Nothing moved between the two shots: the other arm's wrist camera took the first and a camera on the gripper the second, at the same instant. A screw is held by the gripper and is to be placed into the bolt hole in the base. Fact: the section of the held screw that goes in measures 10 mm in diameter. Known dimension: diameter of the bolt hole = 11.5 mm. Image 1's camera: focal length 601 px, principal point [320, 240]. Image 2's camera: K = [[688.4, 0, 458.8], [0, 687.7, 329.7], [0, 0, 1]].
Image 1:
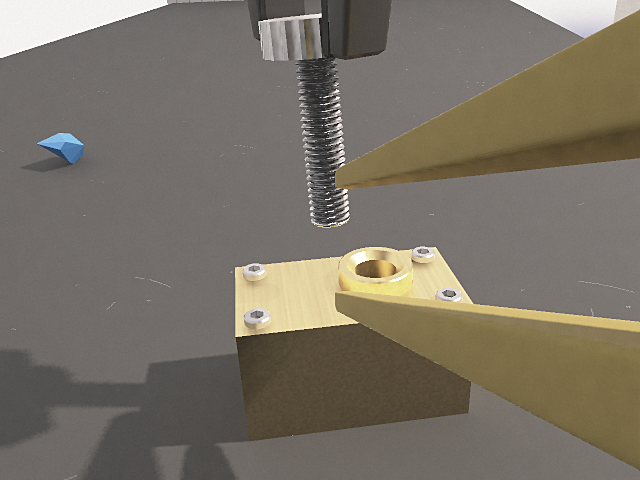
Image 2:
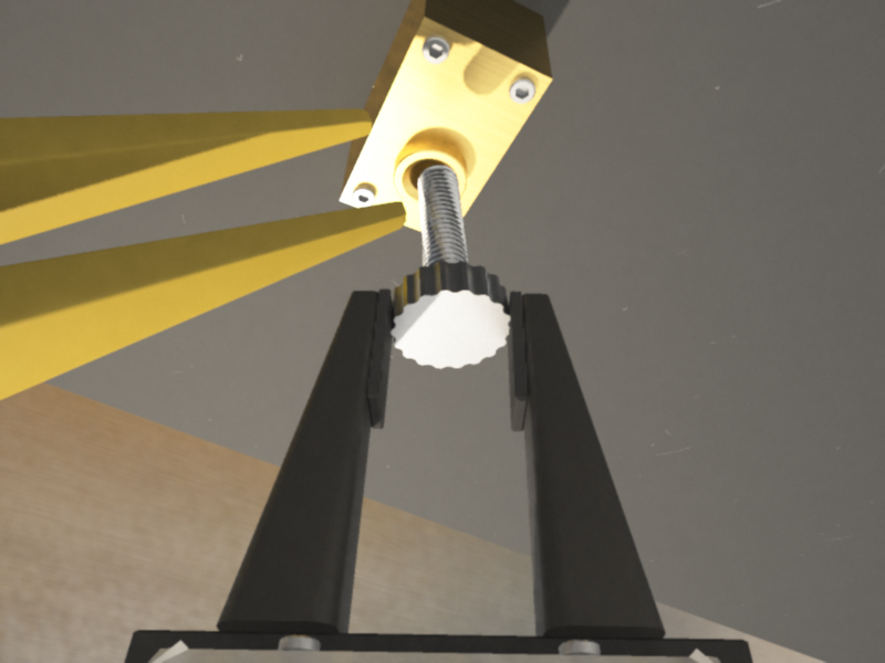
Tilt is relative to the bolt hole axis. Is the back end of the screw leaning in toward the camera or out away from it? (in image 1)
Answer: away
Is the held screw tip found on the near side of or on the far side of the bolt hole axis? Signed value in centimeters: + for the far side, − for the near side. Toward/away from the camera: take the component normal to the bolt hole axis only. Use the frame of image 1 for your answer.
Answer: -0.5
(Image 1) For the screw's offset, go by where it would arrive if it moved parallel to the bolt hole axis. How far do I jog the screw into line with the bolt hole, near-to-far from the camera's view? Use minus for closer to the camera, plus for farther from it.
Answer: +5 mm
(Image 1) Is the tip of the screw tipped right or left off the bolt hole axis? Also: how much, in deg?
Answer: 3° right
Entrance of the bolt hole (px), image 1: [375, 263]
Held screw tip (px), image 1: [330, 220]
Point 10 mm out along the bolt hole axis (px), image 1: [375, 230]
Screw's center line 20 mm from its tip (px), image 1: [323, 142]
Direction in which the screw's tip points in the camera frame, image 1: [0.09, 0.92, 0.38]
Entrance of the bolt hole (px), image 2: [430, 181]
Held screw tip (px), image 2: [438, 180]
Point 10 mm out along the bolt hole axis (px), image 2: [428, 205]
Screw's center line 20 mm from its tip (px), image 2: [443, 235]
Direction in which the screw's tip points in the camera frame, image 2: [-0.07, -0.76, 0.65]
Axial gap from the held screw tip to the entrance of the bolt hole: 1.5 cm
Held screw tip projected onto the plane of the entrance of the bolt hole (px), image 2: [440, 144]
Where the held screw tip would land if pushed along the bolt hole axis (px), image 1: [332, 272]
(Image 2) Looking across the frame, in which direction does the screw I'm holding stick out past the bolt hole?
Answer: To the right.
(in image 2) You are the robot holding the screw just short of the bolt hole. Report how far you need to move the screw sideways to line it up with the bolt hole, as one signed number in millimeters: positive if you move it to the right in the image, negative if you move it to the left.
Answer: -2 mm
